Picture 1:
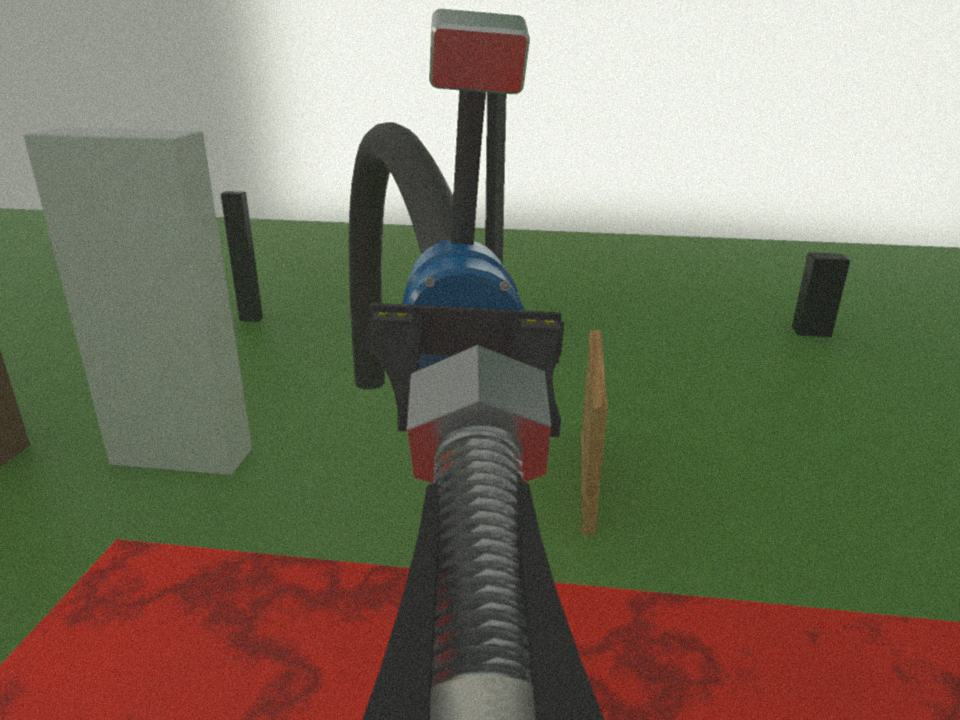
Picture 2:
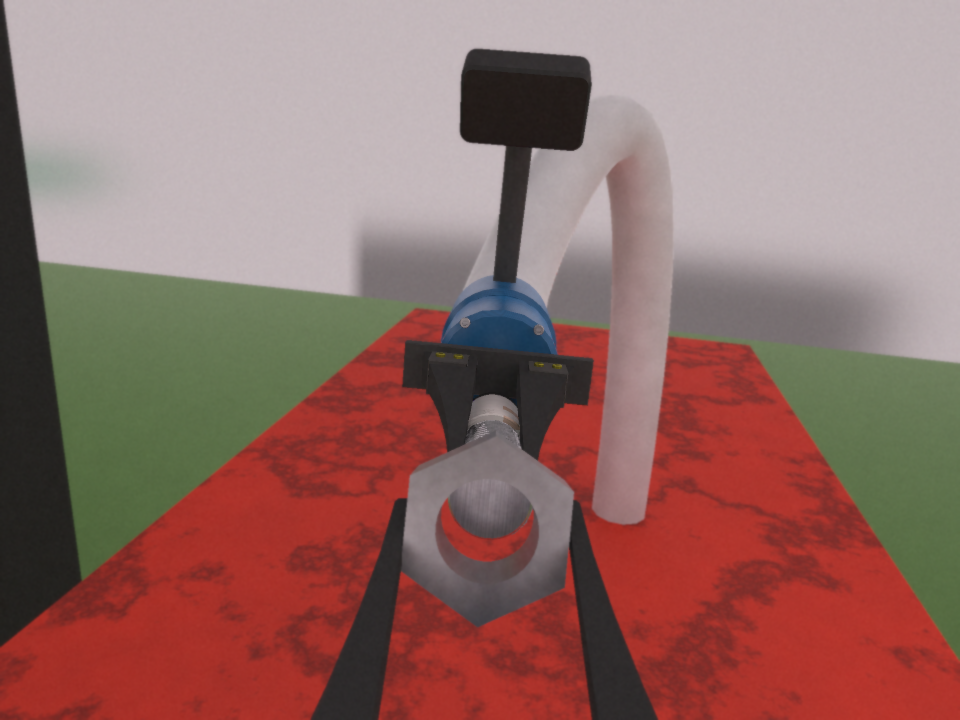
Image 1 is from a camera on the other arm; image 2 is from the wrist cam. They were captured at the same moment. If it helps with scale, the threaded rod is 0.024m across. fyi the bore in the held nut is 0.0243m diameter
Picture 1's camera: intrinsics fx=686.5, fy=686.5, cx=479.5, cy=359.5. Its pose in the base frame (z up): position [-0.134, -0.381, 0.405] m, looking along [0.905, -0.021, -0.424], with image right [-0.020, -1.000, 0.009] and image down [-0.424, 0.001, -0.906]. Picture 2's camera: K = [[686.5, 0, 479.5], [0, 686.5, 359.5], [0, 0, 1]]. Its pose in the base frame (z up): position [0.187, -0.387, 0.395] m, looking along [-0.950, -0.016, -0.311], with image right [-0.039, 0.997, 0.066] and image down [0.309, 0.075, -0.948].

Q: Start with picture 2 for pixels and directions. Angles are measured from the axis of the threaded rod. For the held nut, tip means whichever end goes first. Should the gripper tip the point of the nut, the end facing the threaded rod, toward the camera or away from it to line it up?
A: Toward the camera
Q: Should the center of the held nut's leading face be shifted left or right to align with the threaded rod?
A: right
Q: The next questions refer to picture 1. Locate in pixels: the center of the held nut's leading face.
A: [479, 453]
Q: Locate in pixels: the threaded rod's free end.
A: [477, 457]
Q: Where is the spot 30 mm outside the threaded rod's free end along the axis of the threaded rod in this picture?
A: [476, 384]
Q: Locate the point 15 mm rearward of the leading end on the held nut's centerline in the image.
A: [478, 412]
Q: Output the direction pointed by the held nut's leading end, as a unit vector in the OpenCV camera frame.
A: [0.02, 0.71, -0.70]
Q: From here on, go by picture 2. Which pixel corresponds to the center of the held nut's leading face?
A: [487, 514]
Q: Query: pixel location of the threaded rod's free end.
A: [490, 498]
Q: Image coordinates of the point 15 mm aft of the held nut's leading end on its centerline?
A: [487, 526]
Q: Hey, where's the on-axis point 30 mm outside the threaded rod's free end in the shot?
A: [489, 533]
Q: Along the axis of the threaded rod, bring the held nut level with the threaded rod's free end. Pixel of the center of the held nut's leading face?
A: [487, 510]
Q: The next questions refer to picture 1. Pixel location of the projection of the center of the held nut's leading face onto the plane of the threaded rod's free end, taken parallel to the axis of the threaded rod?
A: [479, 465]
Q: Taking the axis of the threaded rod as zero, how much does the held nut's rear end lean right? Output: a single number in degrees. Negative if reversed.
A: 0
